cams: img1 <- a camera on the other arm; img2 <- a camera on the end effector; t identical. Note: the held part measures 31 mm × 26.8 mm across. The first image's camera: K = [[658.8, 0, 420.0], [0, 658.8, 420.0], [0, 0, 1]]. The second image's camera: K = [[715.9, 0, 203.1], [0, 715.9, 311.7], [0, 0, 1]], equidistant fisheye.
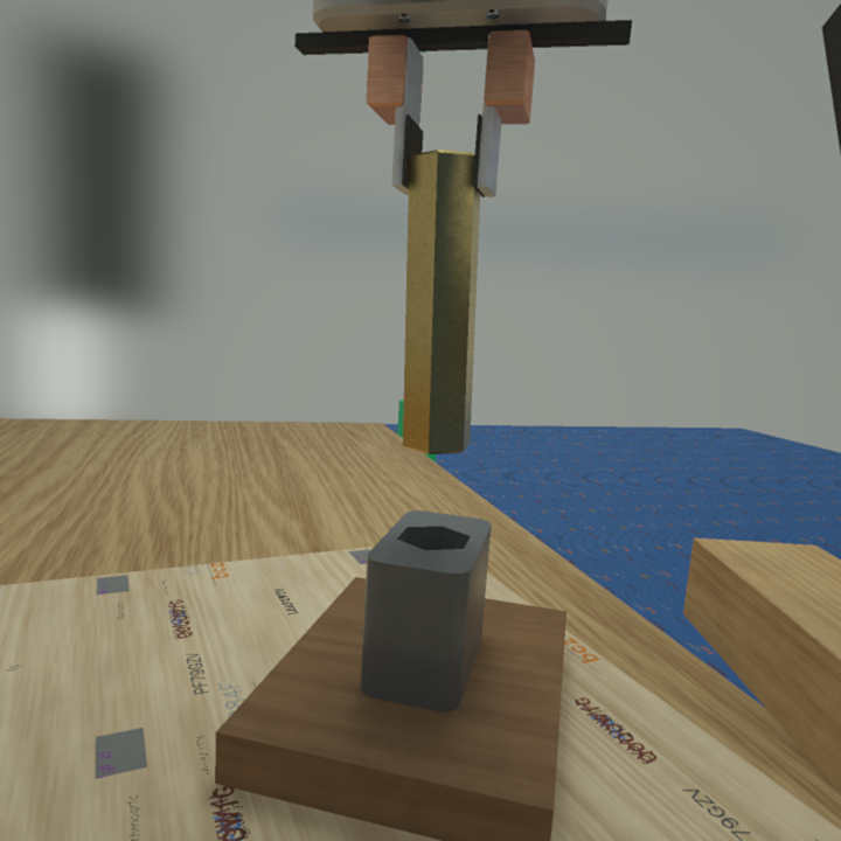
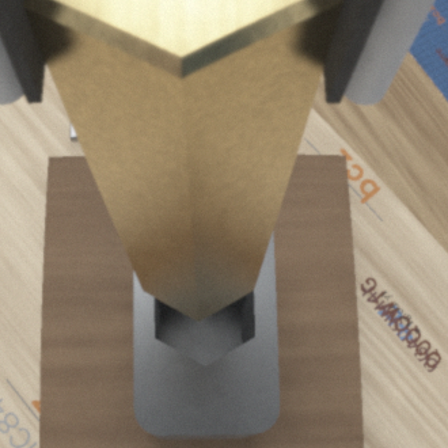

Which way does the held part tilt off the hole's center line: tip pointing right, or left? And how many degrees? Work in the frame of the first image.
Right, 2°

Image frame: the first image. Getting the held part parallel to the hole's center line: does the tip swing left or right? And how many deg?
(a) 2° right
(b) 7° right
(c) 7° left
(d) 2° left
d

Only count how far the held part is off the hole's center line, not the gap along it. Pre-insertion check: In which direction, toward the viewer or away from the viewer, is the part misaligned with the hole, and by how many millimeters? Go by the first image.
Away from the viewer, 4.4 mm

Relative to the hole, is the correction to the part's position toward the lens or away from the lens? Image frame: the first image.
Toward the lens

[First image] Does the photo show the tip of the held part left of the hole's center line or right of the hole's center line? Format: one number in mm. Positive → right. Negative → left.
-1.7

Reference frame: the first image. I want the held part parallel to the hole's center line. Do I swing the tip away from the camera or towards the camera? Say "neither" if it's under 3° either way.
neither

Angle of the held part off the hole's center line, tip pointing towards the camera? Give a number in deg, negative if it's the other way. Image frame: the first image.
-1
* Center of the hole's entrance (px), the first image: [434, 537]
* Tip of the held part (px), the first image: [436, 447]
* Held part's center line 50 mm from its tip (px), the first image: [440, 333]
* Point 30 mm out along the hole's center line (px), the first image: [439, 471]
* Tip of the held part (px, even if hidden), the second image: [198, 260]
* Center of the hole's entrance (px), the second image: [204, 308]
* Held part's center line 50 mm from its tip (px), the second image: [195, 191]
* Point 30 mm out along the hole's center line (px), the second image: [207, 285]
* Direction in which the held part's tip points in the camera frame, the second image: [0.00, 0.17, 0.99]
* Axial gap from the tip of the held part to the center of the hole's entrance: 39.7 mm
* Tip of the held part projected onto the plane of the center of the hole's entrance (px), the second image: [195, 296]
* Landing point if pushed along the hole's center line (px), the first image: [430, 534]

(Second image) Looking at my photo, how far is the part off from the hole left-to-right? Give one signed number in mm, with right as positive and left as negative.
-2.6 mm

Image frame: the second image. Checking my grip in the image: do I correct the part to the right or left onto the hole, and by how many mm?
Right, 2.6 mm

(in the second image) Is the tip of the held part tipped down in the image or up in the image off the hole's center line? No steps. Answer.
Up

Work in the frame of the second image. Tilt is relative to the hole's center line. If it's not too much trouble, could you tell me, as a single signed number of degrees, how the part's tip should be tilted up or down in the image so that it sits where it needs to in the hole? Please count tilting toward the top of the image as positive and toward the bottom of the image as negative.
-2°
